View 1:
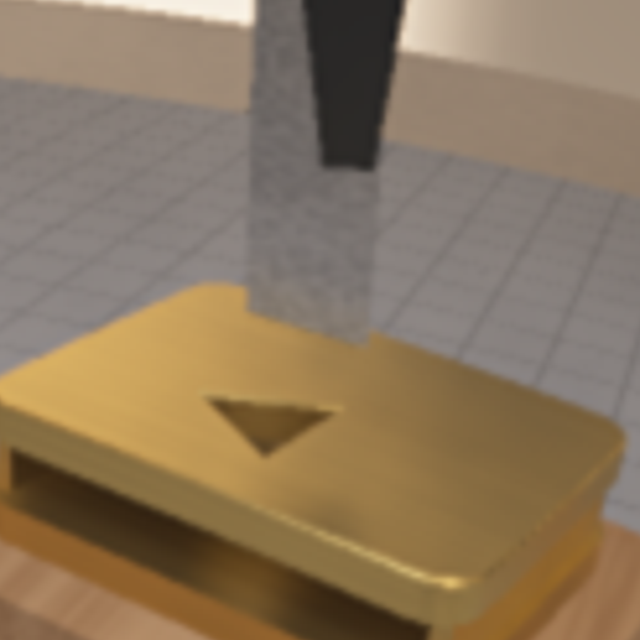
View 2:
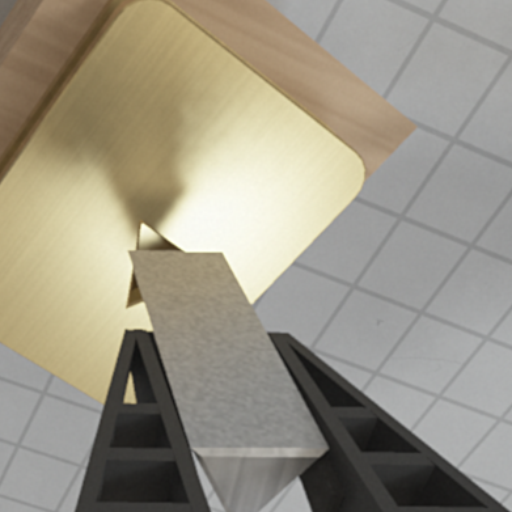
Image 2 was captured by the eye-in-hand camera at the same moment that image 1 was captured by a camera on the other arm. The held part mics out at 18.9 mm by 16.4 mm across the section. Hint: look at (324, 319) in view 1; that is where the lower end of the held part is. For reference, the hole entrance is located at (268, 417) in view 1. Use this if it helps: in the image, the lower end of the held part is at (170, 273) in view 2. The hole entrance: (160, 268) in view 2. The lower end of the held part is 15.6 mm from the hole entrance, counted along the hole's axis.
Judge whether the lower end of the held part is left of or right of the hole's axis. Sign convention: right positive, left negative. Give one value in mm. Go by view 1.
+6.2
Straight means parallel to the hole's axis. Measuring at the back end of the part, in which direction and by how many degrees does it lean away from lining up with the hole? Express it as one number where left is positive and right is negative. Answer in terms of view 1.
+3°
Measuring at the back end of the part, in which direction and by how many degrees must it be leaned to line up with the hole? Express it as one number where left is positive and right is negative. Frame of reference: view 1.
-3°
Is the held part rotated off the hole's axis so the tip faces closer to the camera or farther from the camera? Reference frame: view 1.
farther
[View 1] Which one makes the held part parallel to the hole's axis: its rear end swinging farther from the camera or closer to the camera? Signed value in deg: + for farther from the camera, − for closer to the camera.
+4
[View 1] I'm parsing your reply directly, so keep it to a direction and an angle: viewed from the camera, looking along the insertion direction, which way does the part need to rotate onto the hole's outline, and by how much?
clockwise 32°
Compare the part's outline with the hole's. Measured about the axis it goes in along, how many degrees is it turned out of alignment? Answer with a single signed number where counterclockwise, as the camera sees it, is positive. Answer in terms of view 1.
+32 degrees
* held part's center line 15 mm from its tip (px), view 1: (330, 220)
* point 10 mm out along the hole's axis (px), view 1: (275, 353)
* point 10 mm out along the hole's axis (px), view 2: (166, 288)
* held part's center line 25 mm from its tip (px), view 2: (198, 343)
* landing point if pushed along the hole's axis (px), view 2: (160, 242)
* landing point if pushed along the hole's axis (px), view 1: (312, 419)
